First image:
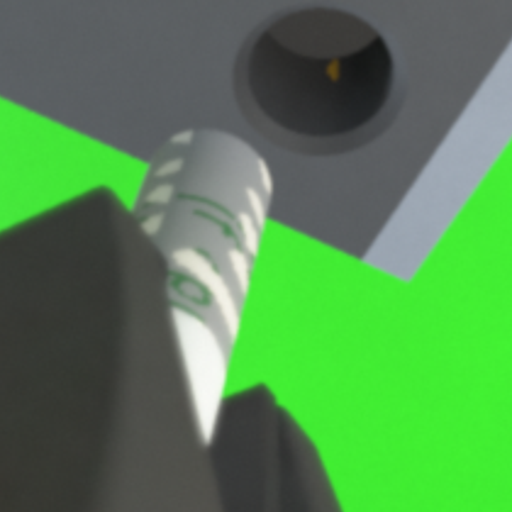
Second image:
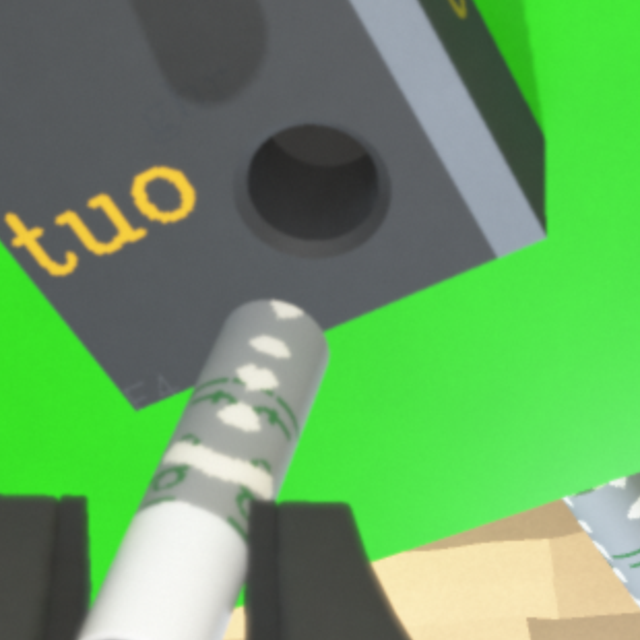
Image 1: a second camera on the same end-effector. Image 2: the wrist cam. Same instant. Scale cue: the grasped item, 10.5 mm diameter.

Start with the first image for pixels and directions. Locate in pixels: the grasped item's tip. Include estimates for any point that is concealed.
(208, 185)

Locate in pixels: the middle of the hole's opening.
(320, 81)

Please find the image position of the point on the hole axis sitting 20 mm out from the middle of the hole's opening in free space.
(313, 211)

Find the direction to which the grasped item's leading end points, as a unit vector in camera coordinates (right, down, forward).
[0.15, -0.54, 0.83]

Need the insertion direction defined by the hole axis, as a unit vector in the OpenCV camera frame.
[0.08, -0.64, 0.76]

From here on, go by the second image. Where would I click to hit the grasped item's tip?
(275, 344)

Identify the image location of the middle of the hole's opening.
(311, 191)

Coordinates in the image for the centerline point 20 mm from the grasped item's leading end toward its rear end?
(217, 481)

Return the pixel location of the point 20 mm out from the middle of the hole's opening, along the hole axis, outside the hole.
(289, 316)

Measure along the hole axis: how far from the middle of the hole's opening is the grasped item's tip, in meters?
0.0121 m

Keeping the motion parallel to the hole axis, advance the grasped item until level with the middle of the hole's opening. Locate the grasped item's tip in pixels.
(289, 270)

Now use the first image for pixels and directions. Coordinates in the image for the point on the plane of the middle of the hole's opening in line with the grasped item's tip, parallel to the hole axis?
(218, 109)

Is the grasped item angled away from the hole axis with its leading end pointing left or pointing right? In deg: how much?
4 degrees right

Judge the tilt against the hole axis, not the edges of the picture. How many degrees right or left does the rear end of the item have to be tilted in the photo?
4° right.

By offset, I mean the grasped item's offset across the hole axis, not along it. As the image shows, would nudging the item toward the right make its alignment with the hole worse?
No

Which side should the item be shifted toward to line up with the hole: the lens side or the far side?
the lens side

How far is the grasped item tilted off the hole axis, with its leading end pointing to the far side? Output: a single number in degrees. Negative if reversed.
7
